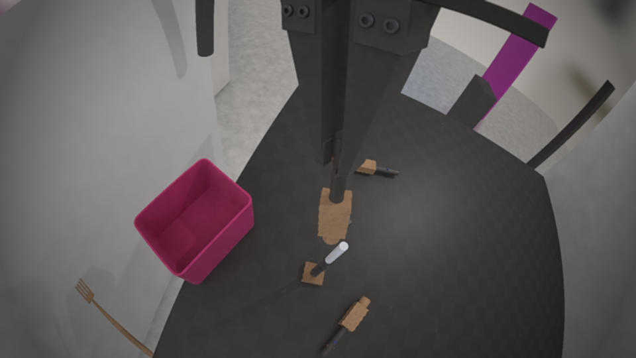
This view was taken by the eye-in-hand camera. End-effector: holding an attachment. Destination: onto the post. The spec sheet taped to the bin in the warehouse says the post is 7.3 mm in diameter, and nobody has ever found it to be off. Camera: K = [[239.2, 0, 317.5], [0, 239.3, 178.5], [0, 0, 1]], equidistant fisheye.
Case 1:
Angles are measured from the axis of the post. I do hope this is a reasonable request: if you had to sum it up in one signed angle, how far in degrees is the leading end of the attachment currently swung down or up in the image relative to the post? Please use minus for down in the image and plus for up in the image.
-11.7°
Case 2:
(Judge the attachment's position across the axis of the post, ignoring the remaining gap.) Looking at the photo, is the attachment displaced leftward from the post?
Yes
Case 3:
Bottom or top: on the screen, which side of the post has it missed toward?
top
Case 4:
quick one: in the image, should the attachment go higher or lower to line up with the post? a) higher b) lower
b
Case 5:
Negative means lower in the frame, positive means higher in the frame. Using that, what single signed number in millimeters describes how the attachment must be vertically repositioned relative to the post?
-4 mm
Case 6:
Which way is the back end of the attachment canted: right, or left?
It's canted left.
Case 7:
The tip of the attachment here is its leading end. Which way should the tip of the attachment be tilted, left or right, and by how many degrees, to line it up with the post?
Left, 9.8 degrees
